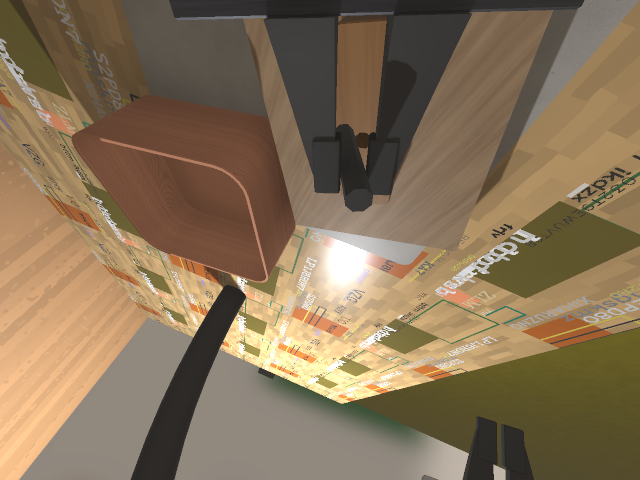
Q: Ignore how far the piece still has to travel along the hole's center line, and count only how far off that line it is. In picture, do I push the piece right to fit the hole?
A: Yes
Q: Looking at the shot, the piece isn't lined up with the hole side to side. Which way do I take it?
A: Right
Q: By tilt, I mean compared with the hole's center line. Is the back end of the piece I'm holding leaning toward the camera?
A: Yes.
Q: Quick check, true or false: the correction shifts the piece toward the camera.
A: False
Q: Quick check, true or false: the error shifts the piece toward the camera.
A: True
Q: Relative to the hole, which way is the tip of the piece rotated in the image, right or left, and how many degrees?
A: Left, 17 degrees
